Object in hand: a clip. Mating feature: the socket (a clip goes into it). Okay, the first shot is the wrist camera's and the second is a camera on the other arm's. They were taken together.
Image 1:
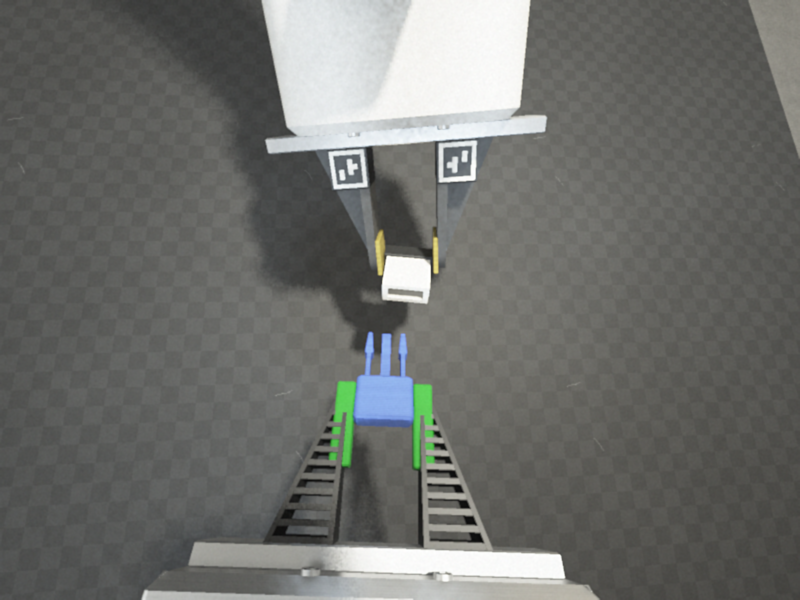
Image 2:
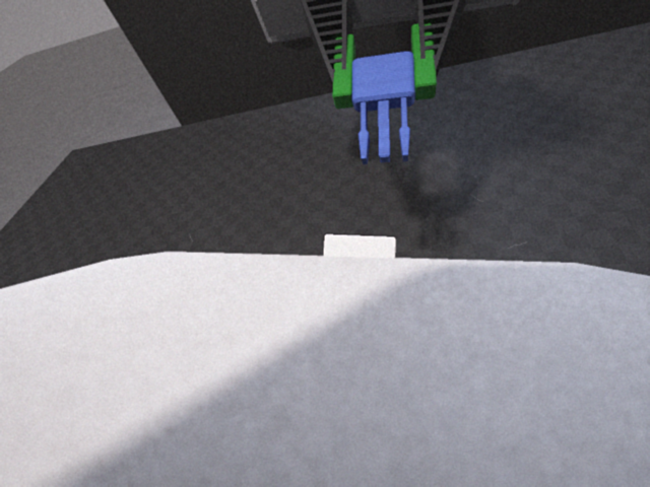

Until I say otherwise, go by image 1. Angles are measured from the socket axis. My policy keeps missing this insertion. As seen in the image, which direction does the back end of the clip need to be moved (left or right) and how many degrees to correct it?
Left, 4 degrees
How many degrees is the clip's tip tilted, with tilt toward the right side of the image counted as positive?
-4°
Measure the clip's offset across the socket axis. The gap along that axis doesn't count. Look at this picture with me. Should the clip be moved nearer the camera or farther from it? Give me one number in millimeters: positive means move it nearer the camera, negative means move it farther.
+1.1 mm
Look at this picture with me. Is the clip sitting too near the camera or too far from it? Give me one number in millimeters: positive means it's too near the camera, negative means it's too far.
-1.1 mm
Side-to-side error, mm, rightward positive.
-6.2 mm
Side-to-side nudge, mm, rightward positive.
6.2 mm
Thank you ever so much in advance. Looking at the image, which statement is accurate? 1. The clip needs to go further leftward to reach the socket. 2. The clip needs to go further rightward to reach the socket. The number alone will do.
2
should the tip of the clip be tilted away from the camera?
yes
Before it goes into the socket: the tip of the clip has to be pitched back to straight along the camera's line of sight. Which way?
Away from the lens
